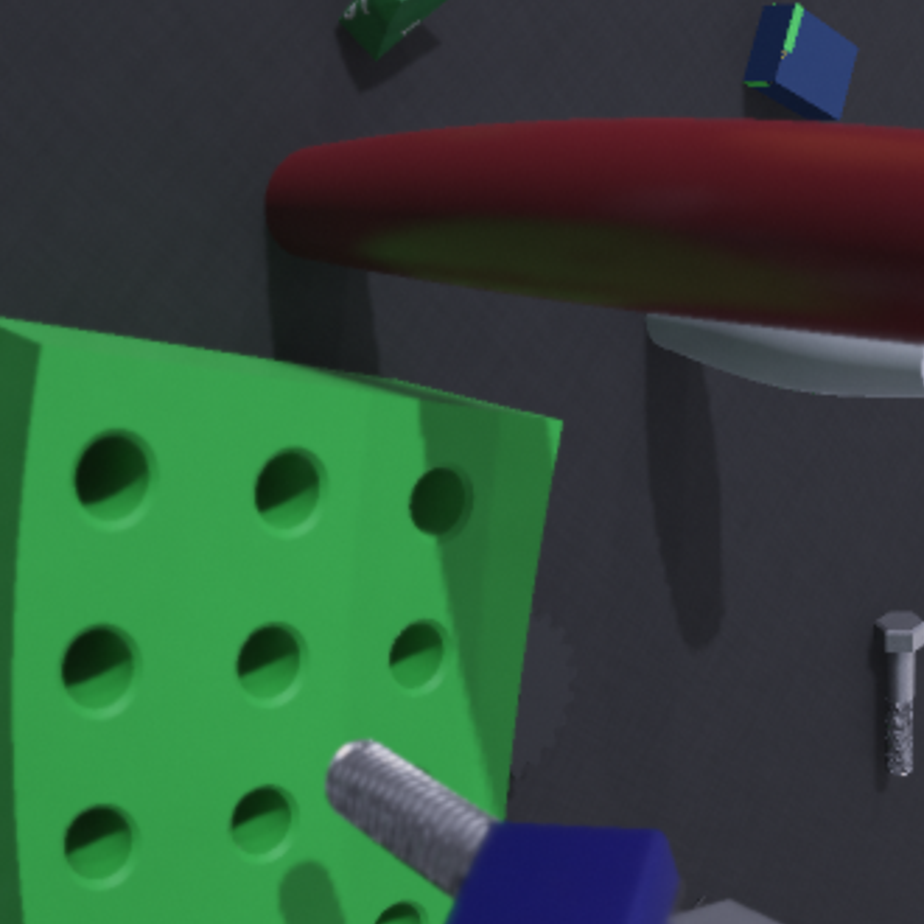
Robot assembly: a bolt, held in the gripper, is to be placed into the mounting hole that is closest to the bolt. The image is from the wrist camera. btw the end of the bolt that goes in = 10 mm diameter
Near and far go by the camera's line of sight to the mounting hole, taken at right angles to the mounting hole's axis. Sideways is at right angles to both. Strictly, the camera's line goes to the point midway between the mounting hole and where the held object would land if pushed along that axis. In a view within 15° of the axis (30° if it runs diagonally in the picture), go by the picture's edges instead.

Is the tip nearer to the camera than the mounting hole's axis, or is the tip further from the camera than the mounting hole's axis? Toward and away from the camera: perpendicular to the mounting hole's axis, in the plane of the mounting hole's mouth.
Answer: nearer
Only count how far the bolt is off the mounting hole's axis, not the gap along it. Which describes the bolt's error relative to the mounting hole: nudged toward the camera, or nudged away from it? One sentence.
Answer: It's nudged toward the camera.
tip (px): (357, 777)
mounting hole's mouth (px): (272, 665)
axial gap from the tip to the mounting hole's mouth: 29.7 mm
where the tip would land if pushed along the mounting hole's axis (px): (247, 694)
